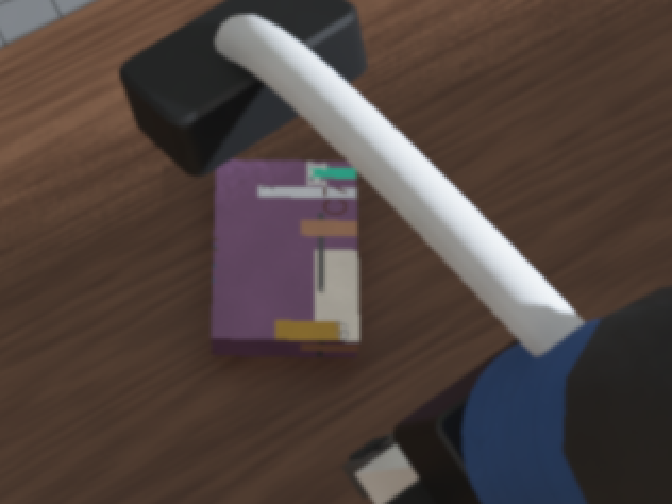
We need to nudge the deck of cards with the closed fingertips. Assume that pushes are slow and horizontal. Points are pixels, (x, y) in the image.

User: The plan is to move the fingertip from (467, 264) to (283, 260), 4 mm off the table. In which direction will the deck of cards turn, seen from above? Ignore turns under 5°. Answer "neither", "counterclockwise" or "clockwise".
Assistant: neither
